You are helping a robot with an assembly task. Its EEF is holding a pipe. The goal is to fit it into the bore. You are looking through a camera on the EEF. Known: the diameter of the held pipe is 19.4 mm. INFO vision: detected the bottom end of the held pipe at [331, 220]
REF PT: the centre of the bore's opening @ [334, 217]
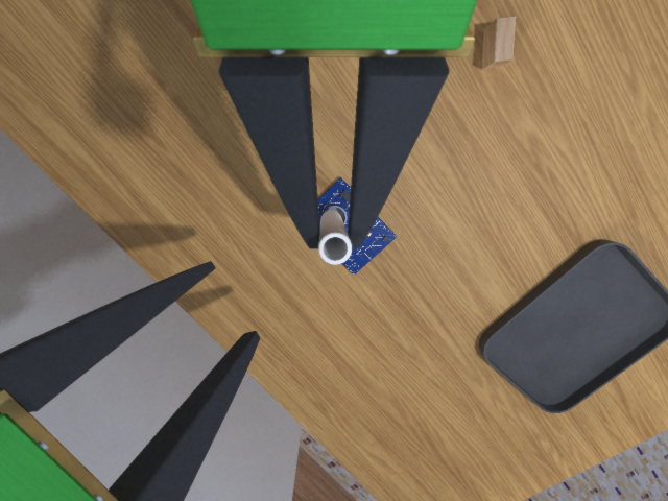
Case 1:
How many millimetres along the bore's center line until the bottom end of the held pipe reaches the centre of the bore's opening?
Hard to tell from nearly end-on: probably 9 to 40 mm. A look from the side would settle it.
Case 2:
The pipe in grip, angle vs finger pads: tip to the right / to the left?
Left
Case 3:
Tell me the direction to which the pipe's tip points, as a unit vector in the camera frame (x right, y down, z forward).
[-0.03, -0.25, 0.97]
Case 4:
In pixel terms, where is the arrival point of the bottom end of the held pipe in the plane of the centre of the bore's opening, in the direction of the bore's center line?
[331, 217]
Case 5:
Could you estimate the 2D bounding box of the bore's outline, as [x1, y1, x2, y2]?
[324, 207, 345, 228]
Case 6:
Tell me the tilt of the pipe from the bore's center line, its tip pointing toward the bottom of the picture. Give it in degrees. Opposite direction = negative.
1.9
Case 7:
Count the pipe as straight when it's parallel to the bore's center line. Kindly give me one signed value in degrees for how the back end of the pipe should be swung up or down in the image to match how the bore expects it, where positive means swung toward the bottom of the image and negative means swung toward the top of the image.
+1.9°
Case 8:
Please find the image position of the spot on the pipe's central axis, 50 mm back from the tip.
[332, 231]
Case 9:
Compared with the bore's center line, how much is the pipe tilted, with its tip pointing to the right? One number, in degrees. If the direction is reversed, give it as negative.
-2.2
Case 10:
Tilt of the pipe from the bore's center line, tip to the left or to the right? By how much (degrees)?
Left, 2.2°
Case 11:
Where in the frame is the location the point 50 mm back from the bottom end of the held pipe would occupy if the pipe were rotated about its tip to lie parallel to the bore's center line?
[330, 233]
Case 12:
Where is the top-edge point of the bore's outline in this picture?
[334, 207]
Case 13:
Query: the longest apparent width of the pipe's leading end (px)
21 px
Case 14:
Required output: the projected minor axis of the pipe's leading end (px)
21 px
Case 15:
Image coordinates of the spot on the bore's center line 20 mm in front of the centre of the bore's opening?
[334, 222]
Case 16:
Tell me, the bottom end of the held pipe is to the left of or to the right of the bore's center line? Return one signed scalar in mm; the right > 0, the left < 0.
-2.9
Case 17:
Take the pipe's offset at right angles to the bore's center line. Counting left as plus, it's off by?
2.9 mm
